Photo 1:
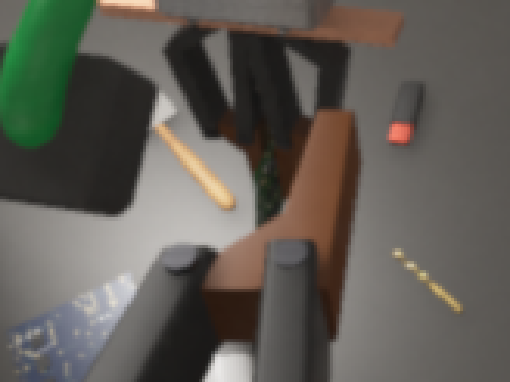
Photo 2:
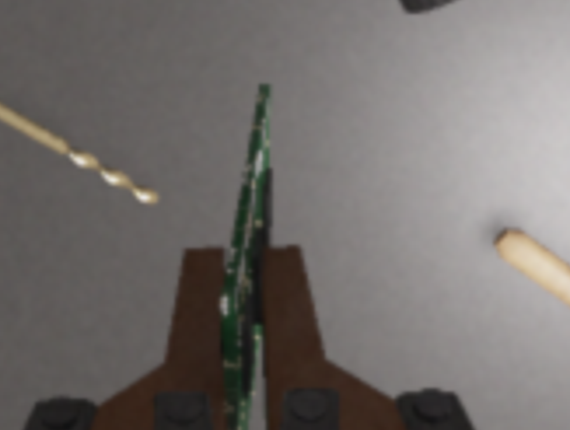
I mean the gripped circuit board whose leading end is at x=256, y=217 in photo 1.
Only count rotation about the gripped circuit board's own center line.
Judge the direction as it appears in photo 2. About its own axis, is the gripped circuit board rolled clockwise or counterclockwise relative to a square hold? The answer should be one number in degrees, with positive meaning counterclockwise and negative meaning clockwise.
-7
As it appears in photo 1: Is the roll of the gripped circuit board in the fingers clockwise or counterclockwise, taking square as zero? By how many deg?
Clockwise, 7°
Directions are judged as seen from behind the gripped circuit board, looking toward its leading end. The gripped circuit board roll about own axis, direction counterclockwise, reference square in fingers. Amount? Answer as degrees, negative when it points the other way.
7
